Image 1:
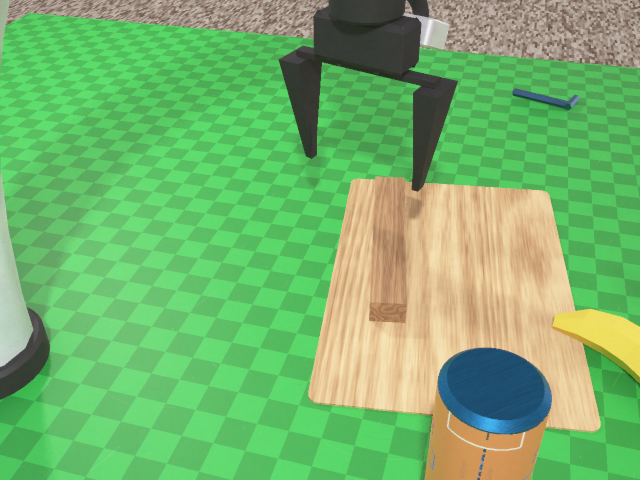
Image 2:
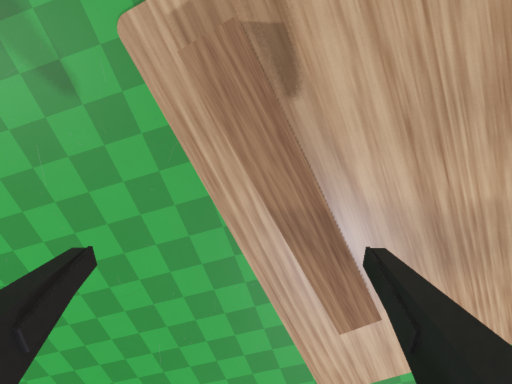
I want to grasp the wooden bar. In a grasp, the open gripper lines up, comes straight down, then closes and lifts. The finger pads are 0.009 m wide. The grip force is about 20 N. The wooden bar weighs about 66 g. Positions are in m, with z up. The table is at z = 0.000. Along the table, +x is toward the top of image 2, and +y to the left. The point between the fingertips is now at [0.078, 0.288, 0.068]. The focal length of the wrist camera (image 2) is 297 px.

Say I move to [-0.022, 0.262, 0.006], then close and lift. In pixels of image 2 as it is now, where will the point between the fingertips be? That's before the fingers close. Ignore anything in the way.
[279, 319]

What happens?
A finger catches its edge, and pushes it aside.
